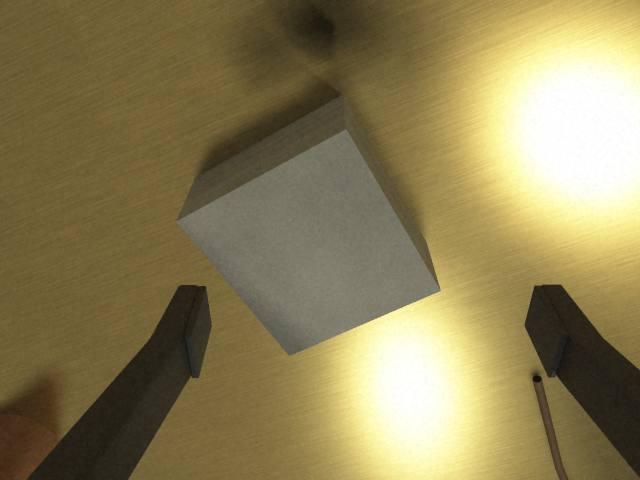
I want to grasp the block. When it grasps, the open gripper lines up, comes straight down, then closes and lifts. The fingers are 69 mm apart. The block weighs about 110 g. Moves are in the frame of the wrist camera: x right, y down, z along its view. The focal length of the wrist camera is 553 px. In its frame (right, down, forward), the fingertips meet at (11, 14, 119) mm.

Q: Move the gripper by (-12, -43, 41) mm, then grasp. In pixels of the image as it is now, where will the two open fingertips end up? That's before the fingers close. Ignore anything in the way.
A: (197, 142) and (434, 141)

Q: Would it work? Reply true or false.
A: false
